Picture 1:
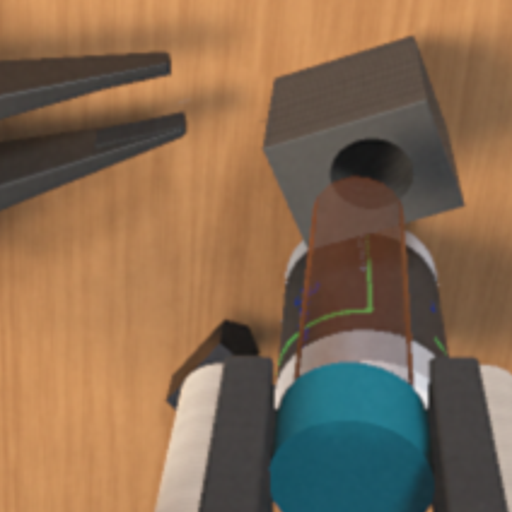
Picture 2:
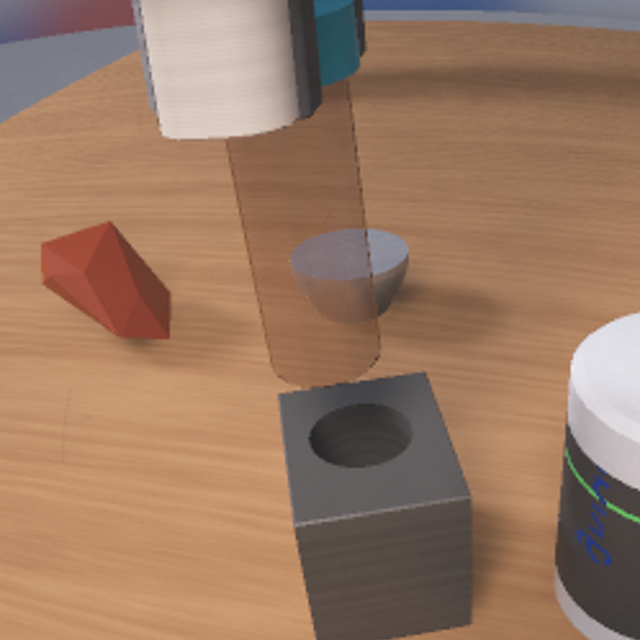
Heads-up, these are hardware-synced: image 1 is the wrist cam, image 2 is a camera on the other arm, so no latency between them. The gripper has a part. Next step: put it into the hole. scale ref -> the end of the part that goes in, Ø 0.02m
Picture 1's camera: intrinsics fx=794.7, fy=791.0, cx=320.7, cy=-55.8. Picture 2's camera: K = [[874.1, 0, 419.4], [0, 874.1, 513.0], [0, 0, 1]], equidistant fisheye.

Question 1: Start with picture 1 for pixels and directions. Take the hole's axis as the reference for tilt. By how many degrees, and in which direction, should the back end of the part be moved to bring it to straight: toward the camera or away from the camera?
2°, away from the camera

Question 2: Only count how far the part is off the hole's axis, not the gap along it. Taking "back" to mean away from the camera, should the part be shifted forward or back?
back

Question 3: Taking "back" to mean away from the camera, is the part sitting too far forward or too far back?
too far forward

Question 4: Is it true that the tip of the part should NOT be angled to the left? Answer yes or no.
no

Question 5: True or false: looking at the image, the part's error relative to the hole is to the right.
False

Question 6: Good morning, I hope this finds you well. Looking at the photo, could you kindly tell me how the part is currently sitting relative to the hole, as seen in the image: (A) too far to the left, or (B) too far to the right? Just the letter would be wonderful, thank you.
A
